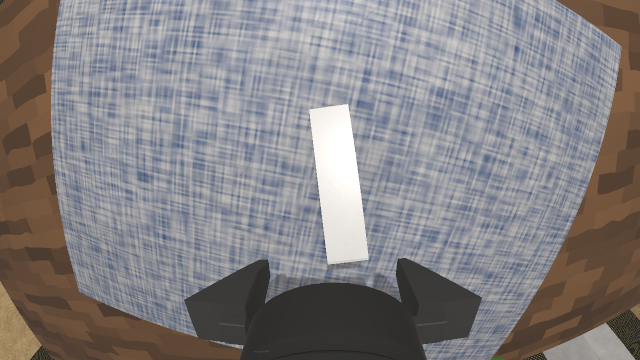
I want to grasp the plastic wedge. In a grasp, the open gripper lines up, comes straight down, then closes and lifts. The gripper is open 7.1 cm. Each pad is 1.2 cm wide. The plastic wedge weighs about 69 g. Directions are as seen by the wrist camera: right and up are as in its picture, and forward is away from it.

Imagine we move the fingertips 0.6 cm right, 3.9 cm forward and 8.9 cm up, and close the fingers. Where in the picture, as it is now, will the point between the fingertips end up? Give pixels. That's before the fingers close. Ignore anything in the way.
(339, 119)

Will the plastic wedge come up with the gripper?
No.
